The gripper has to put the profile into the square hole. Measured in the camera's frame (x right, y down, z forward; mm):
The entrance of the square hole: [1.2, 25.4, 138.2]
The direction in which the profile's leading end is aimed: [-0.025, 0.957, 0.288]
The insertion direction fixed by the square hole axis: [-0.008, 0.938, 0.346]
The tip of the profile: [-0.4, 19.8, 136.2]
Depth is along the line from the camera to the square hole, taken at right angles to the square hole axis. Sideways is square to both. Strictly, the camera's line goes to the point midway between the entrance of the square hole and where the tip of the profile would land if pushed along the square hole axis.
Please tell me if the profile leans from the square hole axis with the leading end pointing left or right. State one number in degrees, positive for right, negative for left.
-1
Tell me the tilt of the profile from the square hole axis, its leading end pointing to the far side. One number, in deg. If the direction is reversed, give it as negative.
-3
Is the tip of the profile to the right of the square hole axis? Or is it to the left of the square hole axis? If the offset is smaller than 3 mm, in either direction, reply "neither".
neither
